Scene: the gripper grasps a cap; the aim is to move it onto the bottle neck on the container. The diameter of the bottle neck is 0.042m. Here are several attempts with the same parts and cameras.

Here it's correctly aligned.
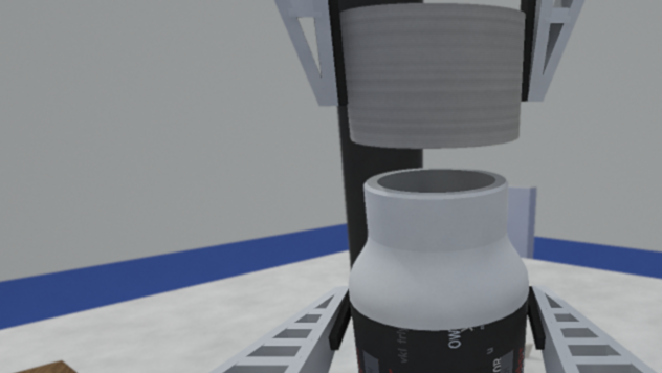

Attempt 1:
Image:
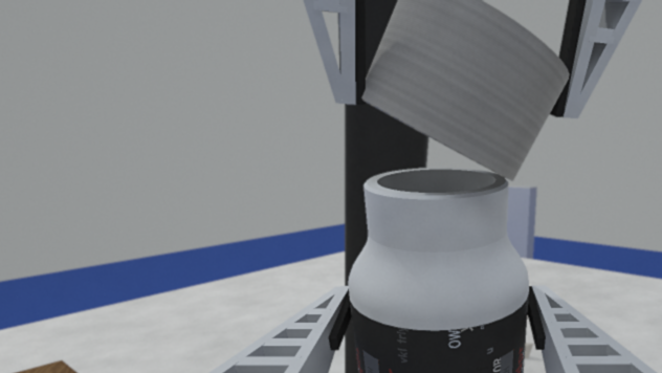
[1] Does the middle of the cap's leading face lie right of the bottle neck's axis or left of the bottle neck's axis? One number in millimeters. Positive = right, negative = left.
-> 0.7
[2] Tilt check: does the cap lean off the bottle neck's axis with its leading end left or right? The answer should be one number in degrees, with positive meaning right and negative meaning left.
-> -28
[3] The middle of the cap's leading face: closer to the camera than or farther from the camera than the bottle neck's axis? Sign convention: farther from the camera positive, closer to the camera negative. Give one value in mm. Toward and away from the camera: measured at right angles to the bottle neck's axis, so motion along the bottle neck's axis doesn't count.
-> -3.8
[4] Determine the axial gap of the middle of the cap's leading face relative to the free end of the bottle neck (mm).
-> 11.1

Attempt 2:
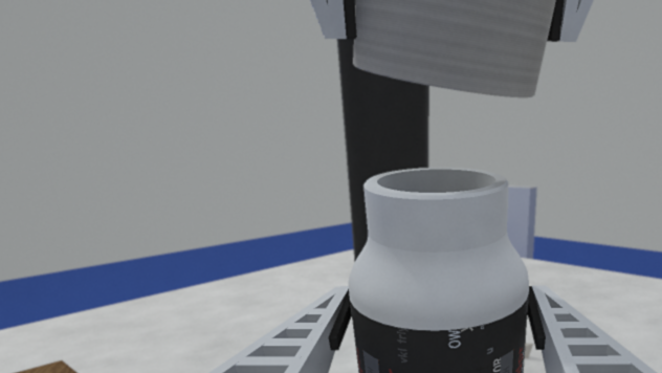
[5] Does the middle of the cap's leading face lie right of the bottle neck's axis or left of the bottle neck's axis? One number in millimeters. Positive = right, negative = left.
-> 3.0
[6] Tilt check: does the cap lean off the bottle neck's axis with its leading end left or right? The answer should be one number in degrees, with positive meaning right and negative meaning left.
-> -9
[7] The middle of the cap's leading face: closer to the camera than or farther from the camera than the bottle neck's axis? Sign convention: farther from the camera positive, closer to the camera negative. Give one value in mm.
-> -4.6
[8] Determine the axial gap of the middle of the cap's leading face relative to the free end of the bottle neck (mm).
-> 26.2

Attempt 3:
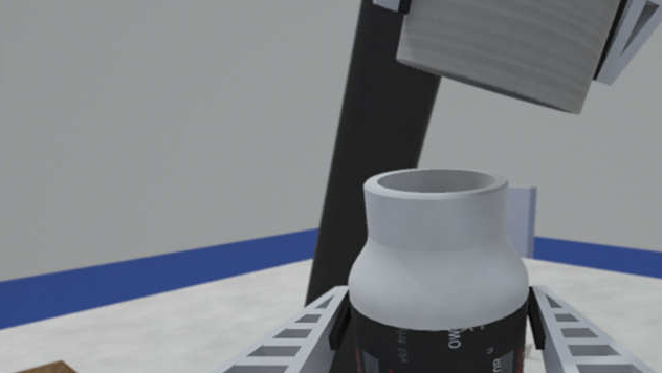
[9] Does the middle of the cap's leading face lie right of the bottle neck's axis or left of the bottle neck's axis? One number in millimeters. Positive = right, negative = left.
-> 14.0
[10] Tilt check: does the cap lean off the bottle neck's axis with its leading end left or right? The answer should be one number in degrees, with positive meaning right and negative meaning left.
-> -16
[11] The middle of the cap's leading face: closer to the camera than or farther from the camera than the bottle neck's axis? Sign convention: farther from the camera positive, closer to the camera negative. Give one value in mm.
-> -10.7
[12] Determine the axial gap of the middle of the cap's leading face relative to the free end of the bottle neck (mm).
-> 24.2

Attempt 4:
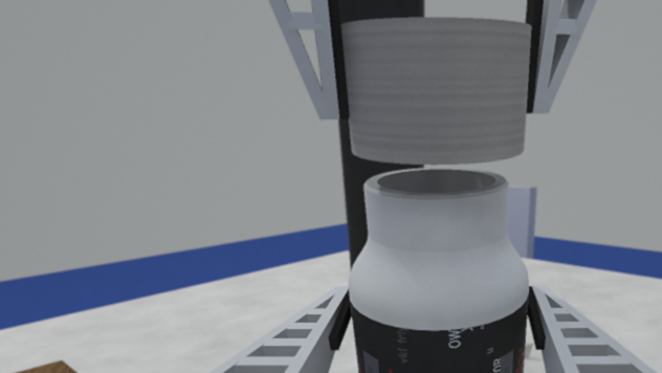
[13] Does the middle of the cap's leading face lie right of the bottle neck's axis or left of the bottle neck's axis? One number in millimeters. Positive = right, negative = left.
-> 0.7
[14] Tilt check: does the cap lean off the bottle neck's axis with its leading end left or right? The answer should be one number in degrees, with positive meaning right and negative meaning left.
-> 0
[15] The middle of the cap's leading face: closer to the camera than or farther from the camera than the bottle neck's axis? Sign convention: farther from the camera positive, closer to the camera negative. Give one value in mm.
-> -4.3
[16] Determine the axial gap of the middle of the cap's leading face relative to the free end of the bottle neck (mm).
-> 8.8

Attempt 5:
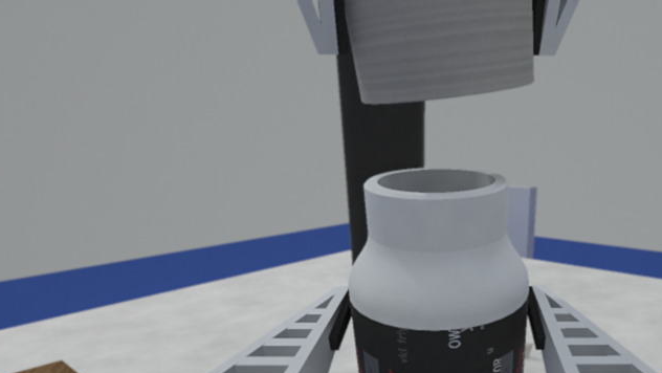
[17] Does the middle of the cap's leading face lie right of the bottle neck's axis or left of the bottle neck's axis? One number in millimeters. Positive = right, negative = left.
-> 3.5
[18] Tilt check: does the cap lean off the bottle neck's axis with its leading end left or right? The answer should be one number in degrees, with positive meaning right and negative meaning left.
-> 6
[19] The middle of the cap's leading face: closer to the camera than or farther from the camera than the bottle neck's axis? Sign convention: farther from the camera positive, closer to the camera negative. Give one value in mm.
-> 1.5
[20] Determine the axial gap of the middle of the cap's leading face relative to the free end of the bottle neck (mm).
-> 23.2

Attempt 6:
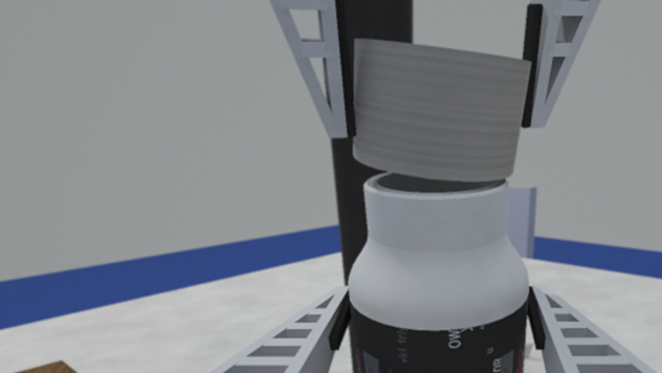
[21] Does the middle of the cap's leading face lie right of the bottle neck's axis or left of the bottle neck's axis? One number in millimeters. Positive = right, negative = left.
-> -0.5
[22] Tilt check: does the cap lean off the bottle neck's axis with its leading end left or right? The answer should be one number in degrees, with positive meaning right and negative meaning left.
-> -7
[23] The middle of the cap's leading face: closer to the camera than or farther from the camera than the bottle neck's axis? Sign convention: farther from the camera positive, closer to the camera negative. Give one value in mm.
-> 3.4
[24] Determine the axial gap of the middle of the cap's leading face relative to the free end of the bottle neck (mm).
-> 4.3

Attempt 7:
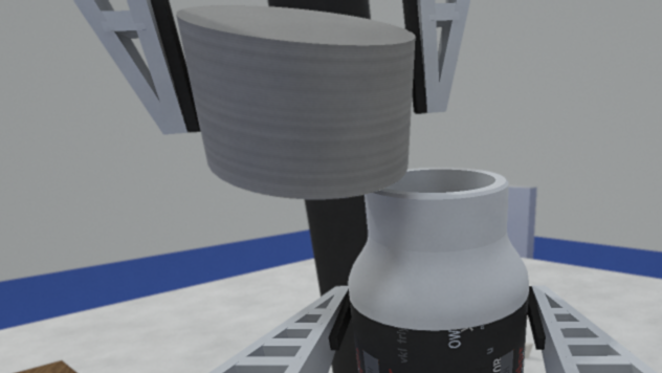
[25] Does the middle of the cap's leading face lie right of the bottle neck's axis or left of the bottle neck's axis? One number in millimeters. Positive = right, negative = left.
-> -32.0
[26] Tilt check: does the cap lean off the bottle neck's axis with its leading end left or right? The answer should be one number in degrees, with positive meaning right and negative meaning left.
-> -5
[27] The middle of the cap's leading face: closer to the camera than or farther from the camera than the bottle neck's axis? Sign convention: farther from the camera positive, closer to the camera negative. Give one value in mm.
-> -13.9
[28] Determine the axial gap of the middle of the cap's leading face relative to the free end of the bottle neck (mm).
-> 8.9
